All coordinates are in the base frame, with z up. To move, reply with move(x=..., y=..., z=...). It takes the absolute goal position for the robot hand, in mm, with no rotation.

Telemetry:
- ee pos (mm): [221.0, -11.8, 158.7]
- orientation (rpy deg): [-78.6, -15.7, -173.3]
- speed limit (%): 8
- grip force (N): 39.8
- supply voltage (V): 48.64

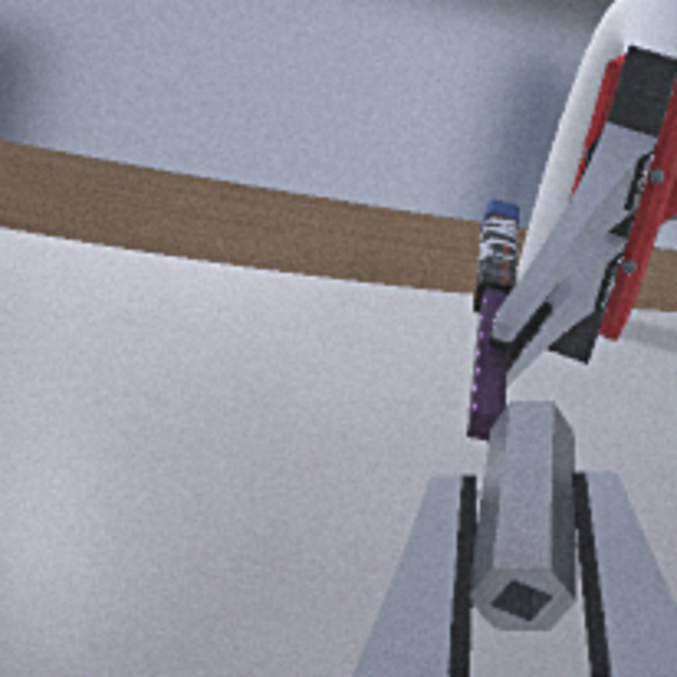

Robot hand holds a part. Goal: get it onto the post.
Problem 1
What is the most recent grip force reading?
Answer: 39.8 N
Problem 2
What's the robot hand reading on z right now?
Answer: 158.7 mm
